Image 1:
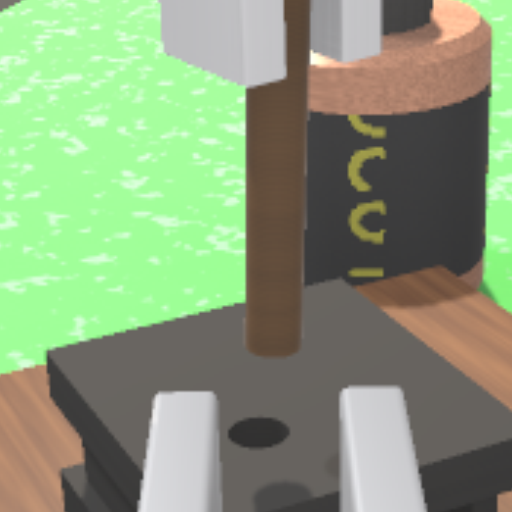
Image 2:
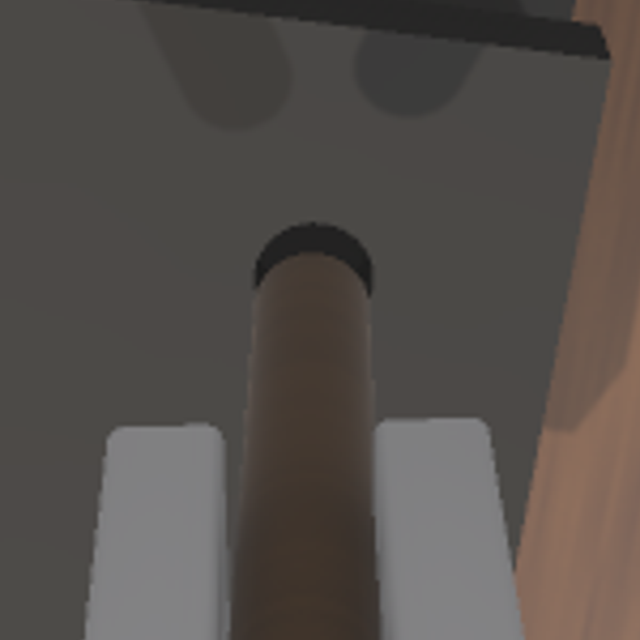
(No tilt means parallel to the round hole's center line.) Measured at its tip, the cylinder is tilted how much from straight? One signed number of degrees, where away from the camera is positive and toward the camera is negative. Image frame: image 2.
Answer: +3°
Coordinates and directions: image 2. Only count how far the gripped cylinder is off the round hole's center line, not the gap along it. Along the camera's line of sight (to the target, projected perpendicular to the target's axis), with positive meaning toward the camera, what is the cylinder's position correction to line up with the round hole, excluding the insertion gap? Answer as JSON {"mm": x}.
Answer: {"mm": -3}
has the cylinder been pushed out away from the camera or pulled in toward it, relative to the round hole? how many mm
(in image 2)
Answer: pulled in toward the camera, 3 mm
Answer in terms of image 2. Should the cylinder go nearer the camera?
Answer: No
